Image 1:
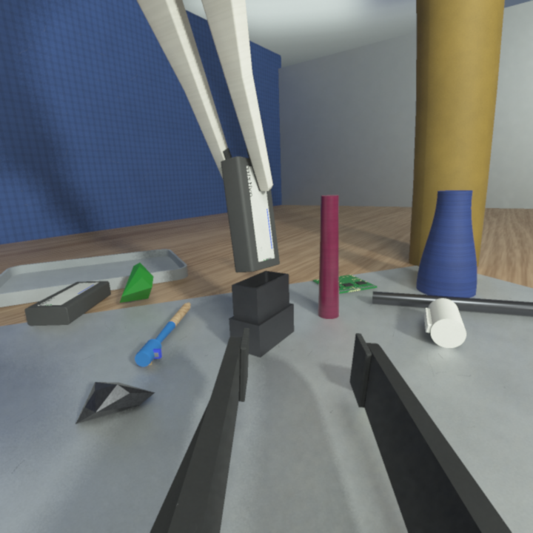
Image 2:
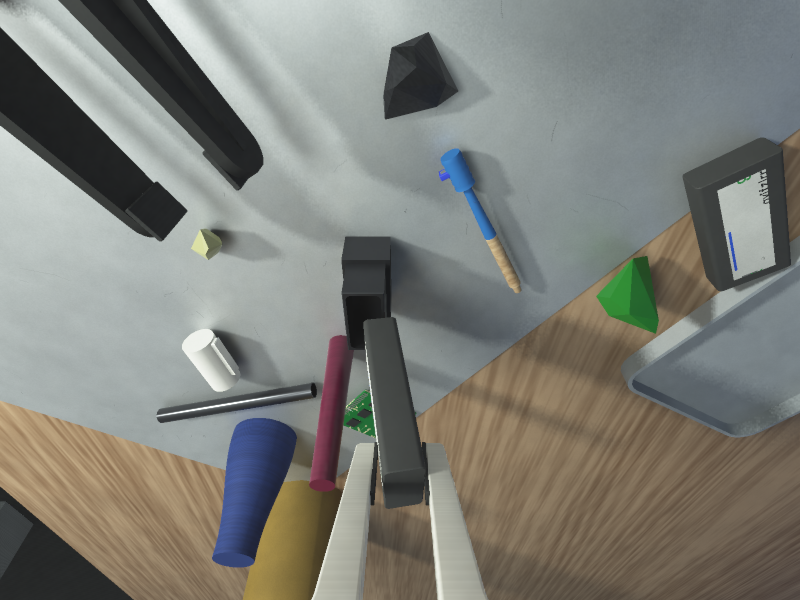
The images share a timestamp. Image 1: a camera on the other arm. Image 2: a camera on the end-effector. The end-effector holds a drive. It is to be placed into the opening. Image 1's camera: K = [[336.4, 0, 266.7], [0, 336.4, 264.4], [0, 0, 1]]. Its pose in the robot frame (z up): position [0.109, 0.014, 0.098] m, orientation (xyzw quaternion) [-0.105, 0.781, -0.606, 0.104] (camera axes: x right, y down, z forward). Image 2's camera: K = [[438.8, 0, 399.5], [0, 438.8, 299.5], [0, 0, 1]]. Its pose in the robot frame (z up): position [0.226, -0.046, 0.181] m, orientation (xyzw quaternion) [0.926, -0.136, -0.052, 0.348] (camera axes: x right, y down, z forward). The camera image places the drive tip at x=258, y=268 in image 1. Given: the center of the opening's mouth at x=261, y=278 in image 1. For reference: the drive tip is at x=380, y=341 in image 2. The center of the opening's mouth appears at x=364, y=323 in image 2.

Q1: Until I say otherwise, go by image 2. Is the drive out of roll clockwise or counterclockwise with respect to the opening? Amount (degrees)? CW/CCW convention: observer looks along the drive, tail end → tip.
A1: 0 degrees

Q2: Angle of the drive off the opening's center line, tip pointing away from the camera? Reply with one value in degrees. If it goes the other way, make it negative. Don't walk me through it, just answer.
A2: -3

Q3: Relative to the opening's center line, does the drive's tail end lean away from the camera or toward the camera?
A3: away

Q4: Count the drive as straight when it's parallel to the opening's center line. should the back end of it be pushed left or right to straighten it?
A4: left

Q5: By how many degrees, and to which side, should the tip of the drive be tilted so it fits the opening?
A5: 9° to the right

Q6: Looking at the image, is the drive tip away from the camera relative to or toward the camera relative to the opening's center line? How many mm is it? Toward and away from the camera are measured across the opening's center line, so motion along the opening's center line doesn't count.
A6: 7 mm away

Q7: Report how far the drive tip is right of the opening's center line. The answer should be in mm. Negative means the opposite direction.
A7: 7

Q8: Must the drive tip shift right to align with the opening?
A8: no

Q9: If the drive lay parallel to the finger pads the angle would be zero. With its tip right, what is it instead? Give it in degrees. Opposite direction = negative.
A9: -9
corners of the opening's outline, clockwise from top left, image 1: x=235, y=284, x=266, y=271, x=285, y=273, x=255, y=288
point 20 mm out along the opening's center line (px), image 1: x=260, y=246
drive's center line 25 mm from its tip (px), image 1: x=253, y=228
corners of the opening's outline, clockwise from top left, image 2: x=345, y=295, x=380, y=295, x=382, y=348, x=350, y=348
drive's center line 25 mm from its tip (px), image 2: x=388, y=388
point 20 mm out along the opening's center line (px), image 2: x=361, y=357
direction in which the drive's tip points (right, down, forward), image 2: [-0.15, -0.70, 0.69]
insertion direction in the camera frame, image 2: [0.00, -0.66, 0.75]
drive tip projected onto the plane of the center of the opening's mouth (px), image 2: x=380, y=334
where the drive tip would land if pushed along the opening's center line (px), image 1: x=258, y=274

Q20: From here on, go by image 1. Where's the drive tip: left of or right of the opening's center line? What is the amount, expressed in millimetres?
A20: 1 mm left
